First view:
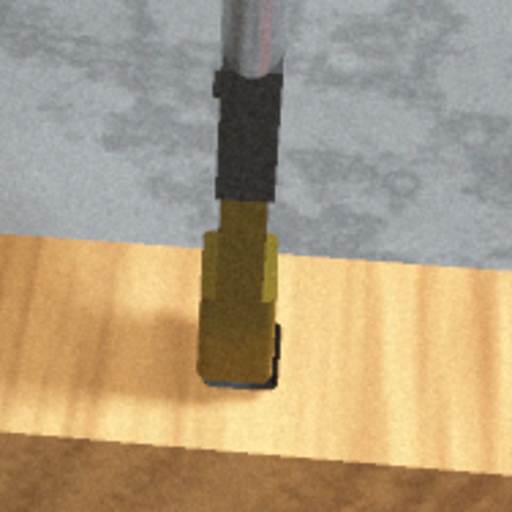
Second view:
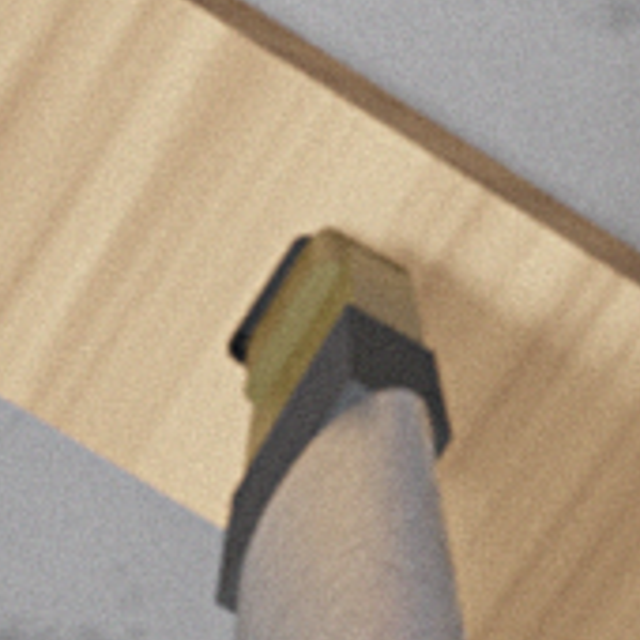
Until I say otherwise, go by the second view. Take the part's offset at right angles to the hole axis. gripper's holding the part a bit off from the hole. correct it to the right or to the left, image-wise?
to the left
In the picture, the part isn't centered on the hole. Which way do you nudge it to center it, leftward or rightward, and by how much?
Leftward, 2 mm
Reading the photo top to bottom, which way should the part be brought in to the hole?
Toward the bottom
